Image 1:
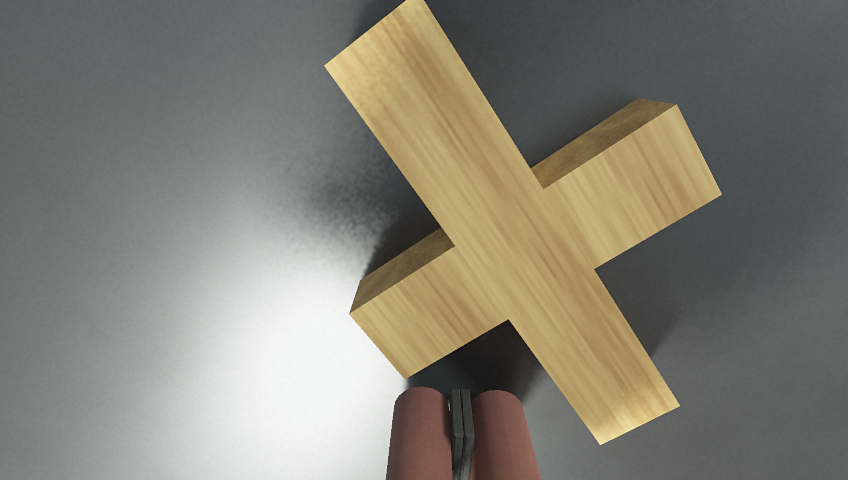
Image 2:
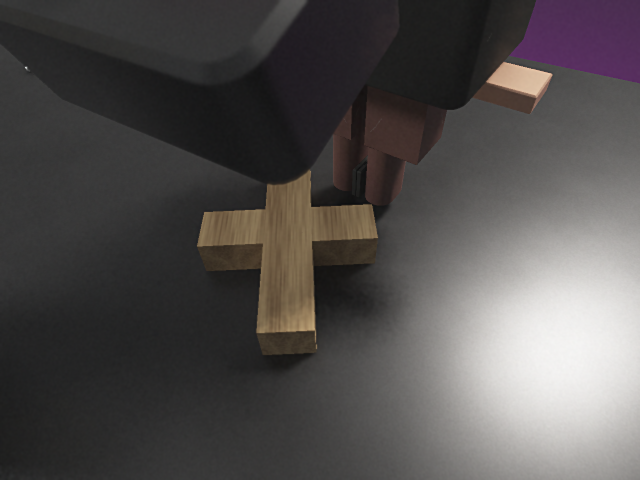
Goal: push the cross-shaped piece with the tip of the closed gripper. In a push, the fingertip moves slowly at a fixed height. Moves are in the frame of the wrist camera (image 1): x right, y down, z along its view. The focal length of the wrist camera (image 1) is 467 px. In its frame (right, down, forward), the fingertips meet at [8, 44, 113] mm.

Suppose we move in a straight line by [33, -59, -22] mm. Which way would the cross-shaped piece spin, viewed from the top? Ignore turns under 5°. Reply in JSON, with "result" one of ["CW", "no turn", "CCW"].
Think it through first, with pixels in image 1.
The push goes from [457, 422] to [634, 166].
In image 1, it goes mostly up.
The center of mass is at [517, 242].
The push's line passes right of the center of mass.
Pushing up, right of the center of mass, turns it counterclockwise.
Answer: {"result": "CCW"}

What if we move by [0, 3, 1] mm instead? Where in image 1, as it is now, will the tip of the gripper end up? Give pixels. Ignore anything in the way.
[457, 432]
